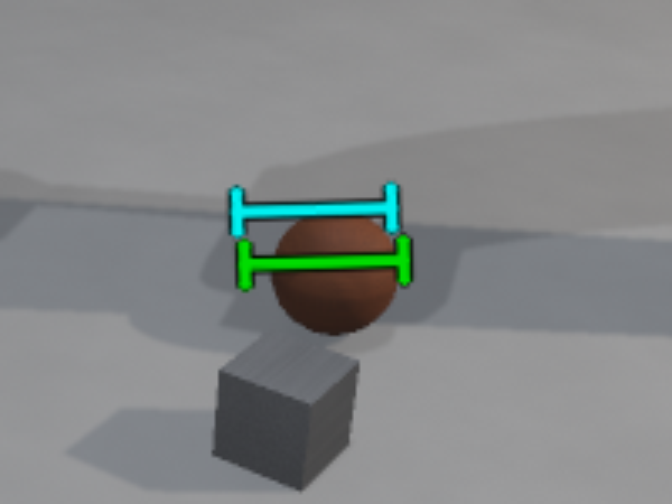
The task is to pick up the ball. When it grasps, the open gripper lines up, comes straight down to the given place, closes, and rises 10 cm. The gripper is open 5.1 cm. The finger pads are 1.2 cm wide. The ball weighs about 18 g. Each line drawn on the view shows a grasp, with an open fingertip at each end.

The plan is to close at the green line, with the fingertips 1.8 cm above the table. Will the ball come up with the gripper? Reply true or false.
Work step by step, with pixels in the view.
Open fingertips: (244, 265) and (403, 260)
Way in: clear.
The fingers overlap it by 2.0 cm from their tips.
Width at the pads: 3.7 cm
Once gripped, the pads press on it head-on.
Weight: about 18 g
Center of mass: (334, 272), 0.9 cm horizontally from the middle of where it's gripped
The pads can hold that.
Answer: true
